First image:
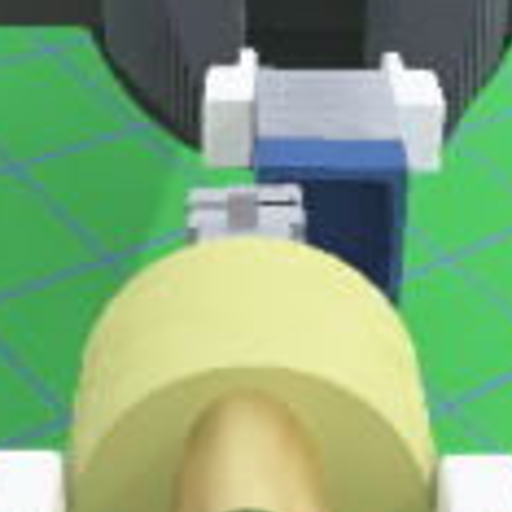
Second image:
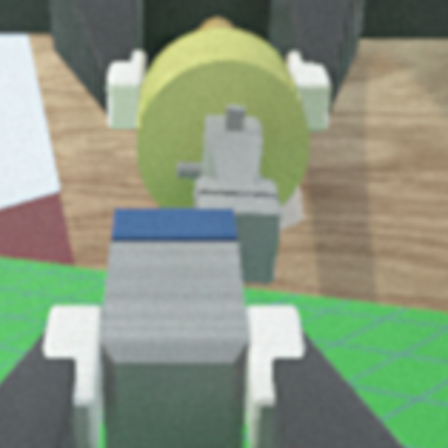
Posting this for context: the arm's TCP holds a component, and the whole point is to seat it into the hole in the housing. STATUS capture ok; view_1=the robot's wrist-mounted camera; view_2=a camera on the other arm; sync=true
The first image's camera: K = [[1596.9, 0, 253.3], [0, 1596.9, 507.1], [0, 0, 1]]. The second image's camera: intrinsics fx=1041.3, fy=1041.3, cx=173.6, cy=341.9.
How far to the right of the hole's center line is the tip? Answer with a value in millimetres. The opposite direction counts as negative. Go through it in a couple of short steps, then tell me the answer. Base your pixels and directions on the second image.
Tip at (237, 248), hole at (174, 260)
Gap along the axis ≈ 1.9 mm
Pushed straight in, it lands at (237, 255)
Its miss has a component of 64.1 px right
Scale that way ≈ 7.59 px/mm
Offset = 64.1 / 7.59 = 8.4 mm
=> 8.4
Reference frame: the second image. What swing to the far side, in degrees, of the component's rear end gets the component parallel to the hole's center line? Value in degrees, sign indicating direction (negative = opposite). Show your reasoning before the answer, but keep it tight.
Tip at (237, 248)
50 mm back along its center line: (218, 116)
If it were straight, that would be at (222, 115)
The difference has a component of 0.1 px to the far side
At about 5.52 px/mm, that's 0.1 / 5.52 = 0.0 mm
Its rear end leans asin(0.0 / 50) = 0° that way
=> 0
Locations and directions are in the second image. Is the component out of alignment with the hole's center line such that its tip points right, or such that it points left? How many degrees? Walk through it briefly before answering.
Tip at (237, 248)
50 mm back along its center line: (218, 116)
If it were straight, that would be at (222, 115)
The difference has a component of 4.2 px left
At about 5.77 px/mm, that's 4.2 / 5.77 = 0.7 mm
Its rear end leans asin(0.7 / 50) = 1° that way, so its tip points right
=> Right, 1°
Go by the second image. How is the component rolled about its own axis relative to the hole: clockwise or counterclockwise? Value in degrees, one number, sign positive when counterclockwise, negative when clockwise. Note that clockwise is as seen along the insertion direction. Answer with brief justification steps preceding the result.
Across its tip, its midline runs from (197, 246) to (276, 250)
Matched to the hole, that would run from (197, 248) to (277, 248)
So it's rolled about 3° counterclockwise
=> 3
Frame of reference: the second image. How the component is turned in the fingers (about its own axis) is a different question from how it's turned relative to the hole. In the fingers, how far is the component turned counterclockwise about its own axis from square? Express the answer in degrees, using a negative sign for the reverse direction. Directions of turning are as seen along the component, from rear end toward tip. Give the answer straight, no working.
3
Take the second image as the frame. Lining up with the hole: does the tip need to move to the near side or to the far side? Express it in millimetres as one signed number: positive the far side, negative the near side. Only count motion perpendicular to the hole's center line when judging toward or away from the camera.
0.3
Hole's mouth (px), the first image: (329, 239)
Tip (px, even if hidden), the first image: (246, 237)
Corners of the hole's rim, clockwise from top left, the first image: (268, 178), (396, 180), (387, 297), (265, 295)
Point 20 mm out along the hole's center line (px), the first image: (337, 325)
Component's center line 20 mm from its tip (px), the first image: (248, 325)
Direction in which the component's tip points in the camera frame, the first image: [-0.01, -0.54, 0.84]
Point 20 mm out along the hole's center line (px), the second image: (174, 197)
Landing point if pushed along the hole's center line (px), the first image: (246, 229)
